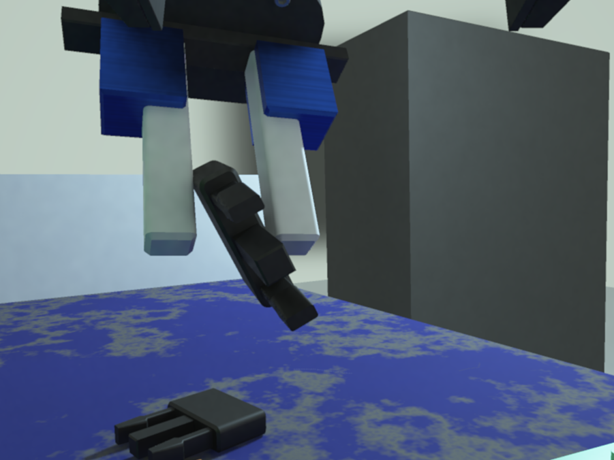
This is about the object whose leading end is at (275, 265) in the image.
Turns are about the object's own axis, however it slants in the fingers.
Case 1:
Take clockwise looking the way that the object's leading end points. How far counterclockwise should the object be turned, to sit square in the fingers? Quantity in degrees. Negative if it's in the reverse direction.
30
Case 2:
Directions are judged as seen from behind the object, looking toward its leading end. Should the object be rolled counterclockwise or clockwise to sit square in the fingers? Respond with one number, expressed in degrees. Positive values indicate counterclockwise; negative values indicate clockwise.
30
